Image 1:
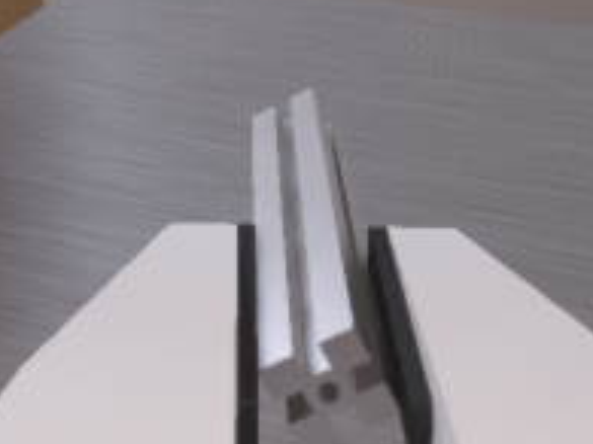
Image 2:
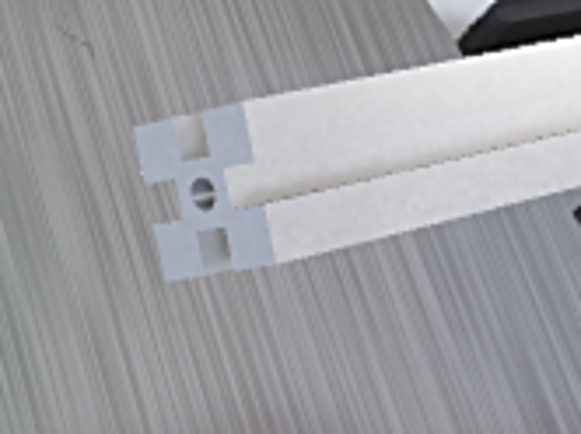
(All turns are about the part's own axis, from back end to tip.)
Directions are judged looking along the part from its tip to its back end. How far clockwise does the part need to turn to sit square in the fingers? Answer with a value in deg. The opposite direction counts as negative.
-28
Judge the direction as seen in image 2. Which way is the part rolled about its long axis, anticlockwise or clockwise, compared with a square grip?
Clockwise
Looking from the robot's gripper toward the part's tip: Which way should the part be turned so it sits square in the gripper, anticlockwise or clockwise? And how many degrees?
28 degrees clockwise
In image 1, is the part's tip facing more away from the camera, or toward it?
Away
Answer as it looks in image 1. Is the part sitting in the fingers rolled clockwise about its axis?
No
